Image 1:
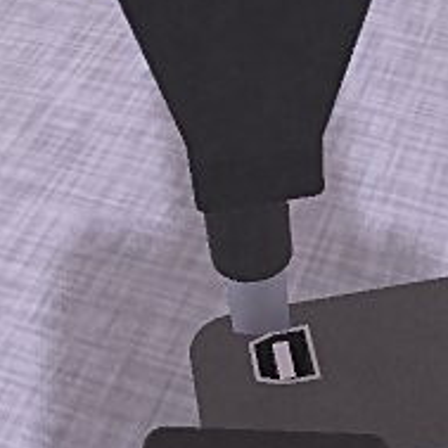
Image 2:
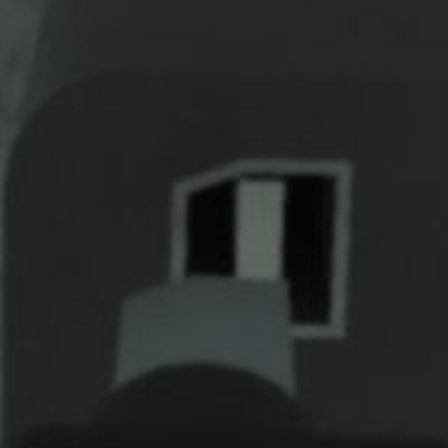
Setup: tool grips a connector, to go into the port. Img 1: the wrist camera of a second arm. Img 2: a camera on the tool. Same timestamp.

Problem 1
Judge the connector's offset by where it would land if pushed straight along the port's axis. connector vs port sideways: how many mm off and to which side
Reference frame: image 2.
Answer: 2.8 mm, left
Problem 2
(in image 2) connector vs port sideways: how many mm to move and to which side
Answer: 2.8 mm, right
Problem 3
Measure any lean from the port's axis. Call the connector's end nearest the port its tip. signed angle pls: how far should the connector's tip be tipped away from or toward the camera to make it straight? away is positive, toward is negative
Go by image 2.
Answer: -2°
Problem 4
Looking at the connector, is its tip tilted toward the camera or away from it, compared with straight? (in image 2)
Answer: away
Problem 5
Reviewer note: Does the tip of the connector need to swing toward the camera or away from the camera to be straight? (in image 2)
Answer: The tip needs to swing 2° toward the camera.
